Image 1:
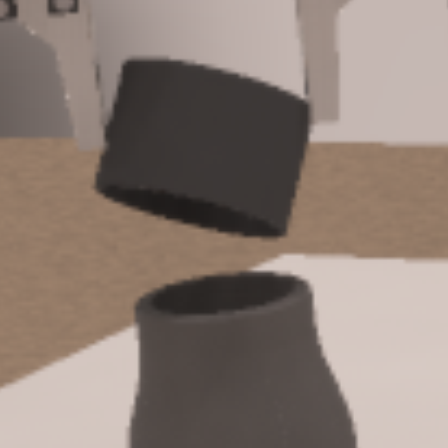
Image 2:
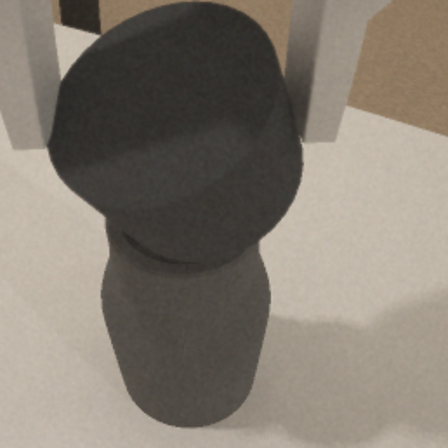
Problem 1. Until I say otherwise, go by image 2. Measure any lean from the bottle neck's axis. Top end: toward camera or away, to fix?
away
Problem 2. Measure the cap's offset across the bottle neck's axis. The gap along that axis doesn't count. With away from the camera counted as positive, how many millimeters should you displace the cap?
4.2 mm
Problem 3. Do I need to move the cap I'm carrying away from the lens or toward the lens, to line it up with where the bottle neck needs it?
I need to move it away from the lens.
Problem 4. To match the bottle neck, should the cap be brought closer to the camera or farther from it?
Farther
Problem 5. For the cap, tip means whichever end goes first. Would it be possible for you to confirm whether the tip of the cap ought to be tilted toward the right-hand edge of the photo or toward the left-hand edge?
It ought to be tilted toward the left-hand edge.
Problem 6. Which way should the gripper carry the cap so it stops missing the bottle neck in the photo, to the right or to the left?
It should carry it to the left.
